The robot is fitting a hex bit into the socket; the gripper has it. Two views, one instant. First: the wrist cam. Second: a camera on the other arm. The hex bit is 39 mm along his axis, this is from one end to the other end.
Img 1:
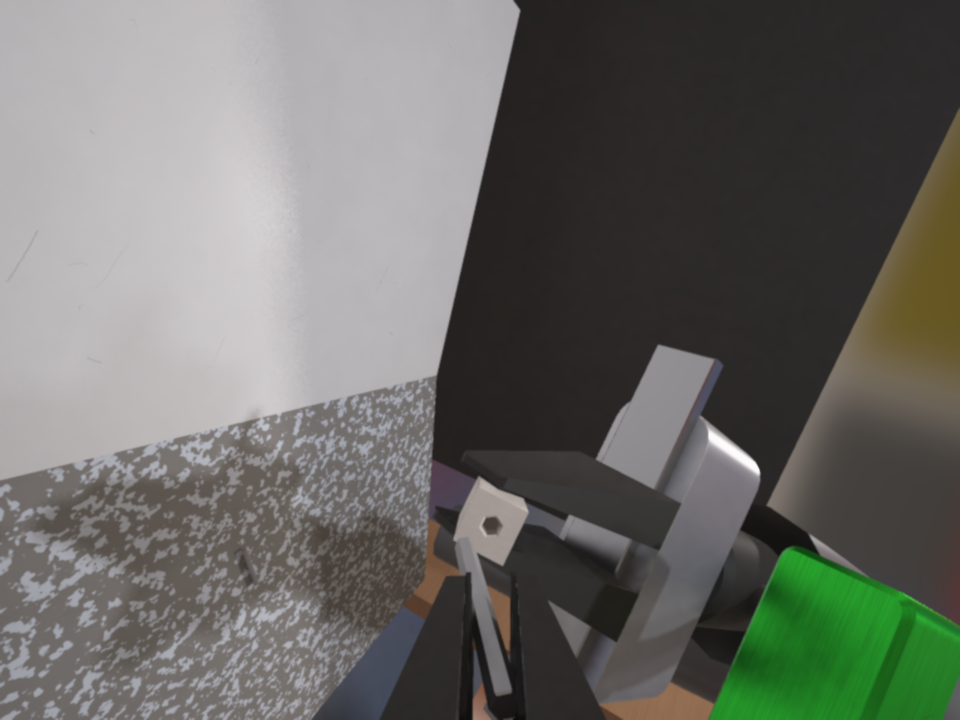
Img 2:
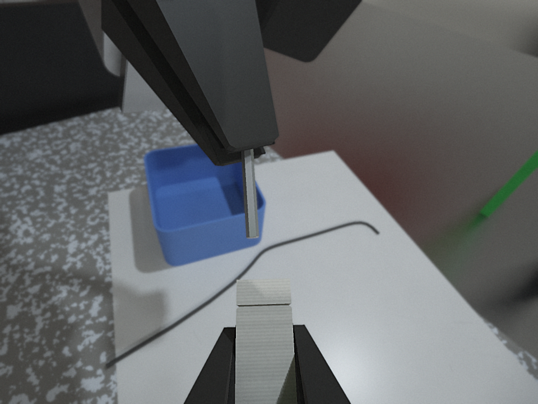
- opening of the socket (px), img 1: (491, 526)
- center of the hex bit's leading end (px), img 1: (464, 545)
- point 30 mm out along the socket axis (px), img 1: (492, 579)
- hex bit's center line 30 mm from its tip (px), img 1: (491, 650)
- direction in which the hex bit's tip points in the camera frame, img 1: [-0.13, -0.05, 0.99]
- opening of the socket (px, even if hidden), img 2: (263, 282)
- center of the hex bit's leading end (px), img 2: (252, 237)
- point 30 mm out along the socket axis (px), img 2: (260, 167)
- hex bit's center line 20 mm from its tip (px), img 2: (248, 164)
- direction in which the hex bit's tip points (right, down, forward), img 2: [0.08, 0.98, -0.20]
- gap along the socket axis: 11.7 mm
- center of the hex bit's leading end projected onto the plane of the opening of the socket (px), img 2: (253, 284)
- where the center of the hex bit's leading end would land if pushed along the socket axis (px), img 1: (466, 528)
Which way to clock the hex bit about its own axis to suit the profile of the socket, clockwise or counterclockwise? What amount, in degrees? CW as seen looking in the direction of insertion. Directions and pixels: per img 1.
clockwise, 4°
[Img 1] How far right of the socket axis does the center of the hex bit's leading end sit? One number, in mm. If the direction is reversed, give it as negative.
-4.8
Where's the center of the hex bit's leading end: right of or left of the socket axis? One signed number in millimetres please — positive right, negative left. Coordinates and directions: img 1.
-4.8
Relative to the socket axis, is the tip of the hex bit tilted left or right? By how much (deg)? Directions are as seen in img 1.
left, 8°
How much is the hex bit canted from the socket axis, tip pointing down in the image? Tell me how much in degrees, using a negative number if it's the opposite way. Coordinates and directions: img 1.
-7
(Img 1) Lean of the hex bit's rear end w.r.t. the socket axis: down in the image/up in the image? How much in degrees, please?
down, 7°
